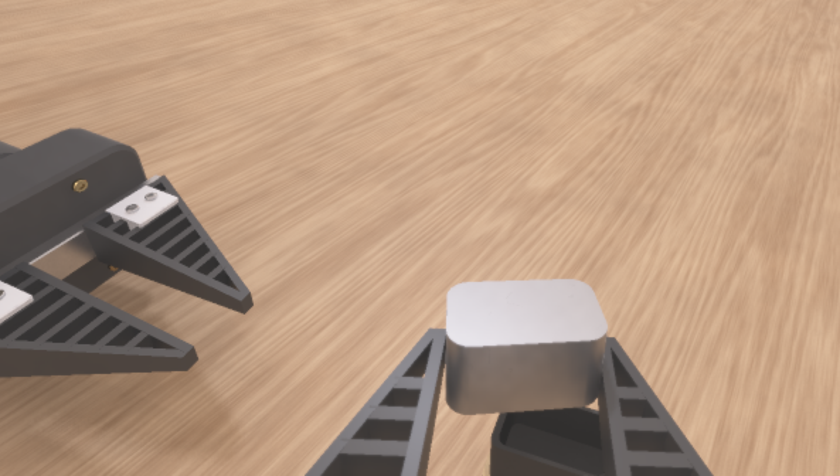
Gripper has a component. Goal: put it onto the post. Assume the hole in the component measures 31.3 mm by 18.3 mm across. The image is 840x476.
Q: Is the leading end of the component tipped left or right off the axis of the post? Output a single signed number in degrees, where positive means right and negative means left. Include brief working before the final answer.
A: Leading end at (520, 373)
10 mm back along its center line: (522, 339)
If it were straight, that would be at (522, 345)
The difference has a component of 0.7 px left
At about 4.22 px/mm, that's 0.7 / 4.22 = 0.2 mm
Its top leans asin(0.2 / 10) = 1° that way, so its leading end points right
So: 1

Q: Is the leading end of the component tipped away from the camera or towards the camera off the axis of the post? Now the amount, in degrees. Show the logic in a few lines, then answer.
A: Leading end at (520, 373)
10 mm back along its center line: (522, 339)
If it were straight, that would be at (522, 345)
The difference has a component of 6.5 px away from the camera
At about 3.5 px/mm, that's 6.5 / 3.5 = 1.9 mm
Its top leans asin(1.9 / 10) = 11° that way, so its leading end points towards the camera
So: towards, 11°

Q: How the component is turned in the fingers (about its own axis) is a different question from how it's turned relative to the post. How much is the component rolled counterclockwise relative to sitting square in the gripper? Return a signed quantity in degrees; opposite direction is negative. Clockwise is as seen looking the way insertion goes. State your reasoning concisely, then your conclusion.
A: Across its leading end, its midline runs from (445, 378) to (591, 369)
Square in the fingers, that would run from (446, 370) to (593, 377)
So it's rolled about 8° counterclockwise
So: 8

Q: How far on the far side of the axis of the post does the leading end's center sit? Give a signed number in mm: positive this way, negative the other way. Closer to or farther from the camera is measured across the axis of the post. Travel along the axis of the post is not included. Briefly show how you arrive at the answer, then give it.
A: Leading end at (520, 373), post at (557, 430)
Gap along the axis ≈ 12.6 mm
Pushed straight on, it lands at (517, 405)
Its miss has a component of 19.2 px away from the camera
Scale that way ≈ 3.78 px/mm
Offset = 19.2 / 3.78 = 5.1 mm
So: 5.1

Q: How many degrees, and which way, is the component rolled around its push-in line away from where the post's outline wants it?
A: 24° counterclockwise.

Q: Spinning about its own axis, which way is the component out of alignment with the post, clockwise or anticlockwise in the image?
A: It's out anticlockwise.

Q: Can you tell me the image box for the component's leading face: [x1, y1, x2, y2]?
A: [444, 337, 604, 418]

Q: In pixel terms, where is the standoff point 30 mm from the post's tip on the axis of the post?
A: (568, 348)
